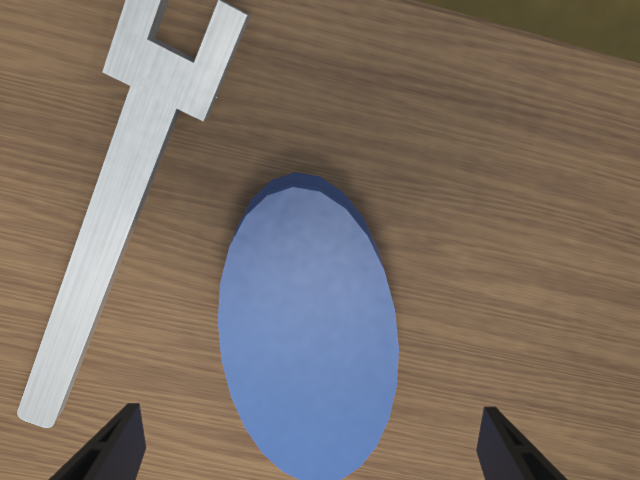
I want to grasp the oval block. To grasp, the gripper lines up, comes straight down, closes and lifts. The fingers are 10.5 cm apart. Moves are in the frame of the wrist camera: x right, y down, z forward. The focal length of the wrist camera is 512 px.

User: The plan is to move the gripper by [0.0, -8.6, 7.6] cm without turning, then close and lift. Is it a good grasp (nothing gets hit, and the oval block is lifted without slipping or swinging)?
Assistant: No

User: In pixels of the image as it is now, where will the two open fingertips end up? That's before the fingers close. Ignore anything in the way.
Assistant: [200, 178] and [427, 181]
